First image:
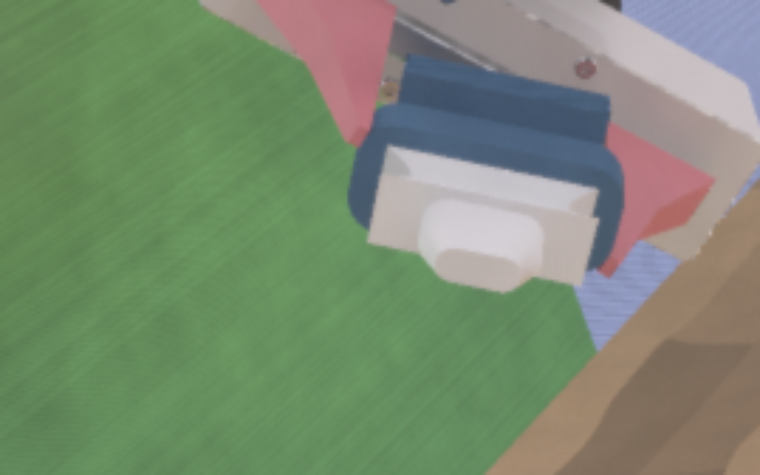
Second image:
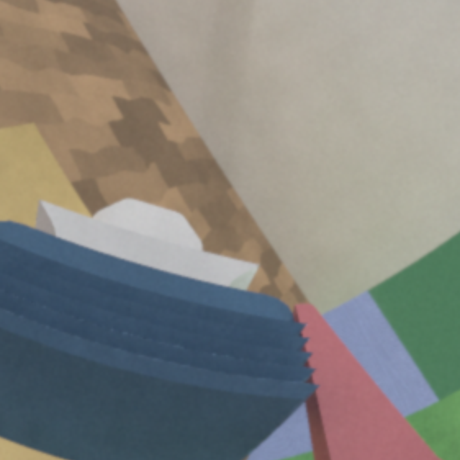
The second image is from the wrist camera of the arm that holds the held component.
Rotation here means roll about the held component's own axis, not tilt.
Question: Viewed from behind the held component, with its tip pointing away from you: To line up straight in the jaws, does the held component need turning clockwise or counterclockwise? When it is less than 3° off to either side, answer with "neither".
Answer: counterclockwise
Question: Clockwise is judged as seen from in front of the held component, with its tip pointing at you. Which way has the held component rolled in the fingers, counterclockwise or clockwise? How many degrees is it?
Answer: 18° counterclockwise
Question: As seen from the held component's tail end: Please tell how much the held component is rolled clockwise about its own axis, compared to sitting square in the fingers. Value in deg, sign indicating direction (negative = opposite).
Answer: 18
